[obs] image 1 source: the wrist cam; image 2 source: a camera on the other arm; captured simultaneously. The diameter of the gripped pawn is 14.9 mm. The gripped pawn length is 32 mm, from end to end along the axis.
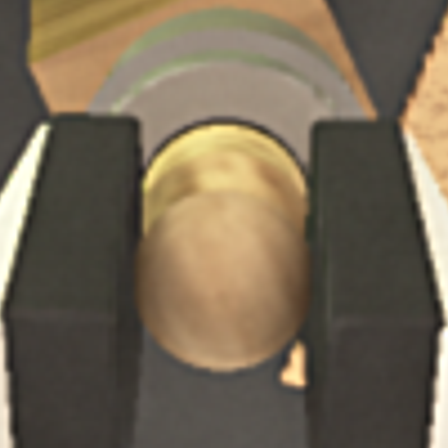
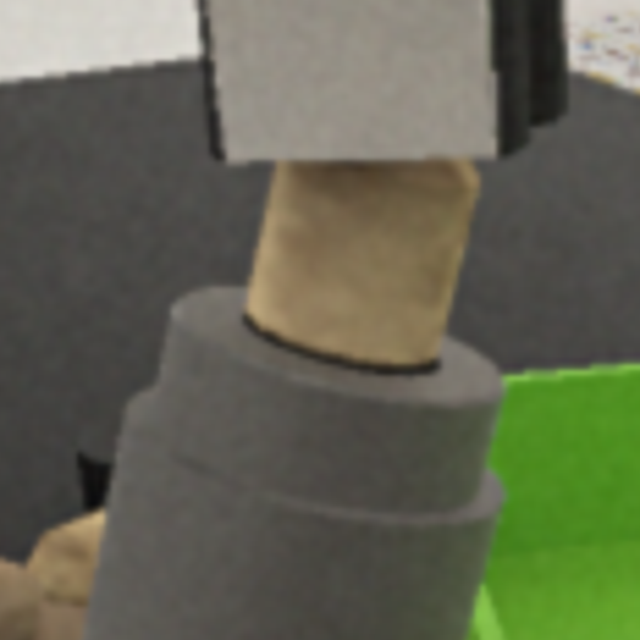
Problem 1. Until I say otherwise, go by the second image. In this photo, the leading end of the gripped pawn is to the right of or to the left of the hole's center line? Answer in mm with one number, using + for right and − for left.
-0.2
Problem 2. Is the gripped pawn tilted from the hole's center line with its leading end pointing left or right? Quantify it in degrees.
0°
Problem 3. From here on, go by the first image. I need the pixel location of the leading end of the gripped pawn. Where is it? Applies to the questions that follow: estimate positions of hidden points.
[224, 205]
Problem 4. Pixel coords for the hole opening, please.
[224, 201]
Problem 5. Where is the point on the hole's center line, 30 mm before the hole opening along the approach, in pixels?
[222, 292]
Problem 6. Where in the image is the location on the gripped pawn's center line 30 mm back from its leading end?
[222, 296]
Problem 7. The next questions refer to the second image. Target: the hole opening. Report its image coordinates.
[343, 340]
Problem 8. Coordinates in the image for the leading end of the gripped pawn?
[341, 335]
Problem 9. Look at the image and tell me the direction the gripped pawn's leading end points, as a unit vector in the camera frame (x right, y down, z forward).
[-0.26, 0.89, 0.37]
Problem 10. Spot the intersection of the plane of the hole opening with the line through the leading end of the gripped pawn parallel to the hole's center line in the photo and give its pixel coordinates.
[340, 340]
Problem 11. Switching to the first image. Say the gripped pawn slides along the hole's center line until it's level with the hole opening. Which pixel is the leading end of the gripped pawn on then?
[224, 204]
